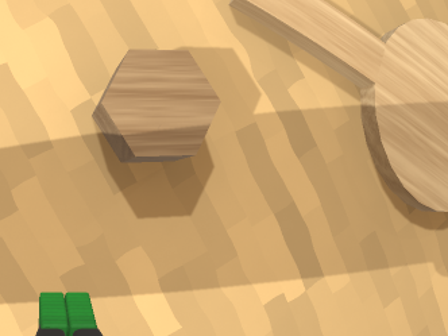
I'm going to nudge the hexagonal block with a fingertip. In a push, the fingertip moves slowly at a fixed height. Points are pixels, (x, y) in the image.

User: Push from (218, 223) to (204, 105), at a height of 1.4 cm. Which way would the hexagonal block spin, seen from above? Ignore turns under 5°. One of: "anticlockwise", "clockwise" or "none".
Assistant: anticlockwise
